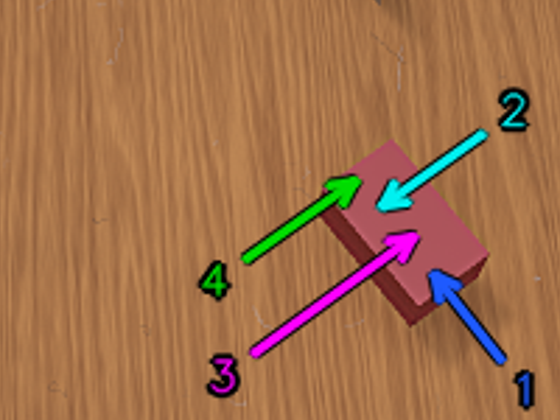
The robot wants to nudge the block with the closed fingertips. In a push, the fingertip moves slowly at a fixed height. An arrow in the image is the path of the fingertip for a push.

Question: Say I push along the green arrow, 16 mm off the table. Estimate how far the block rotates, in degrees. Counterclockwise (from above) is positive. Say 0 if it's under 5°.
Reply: -26
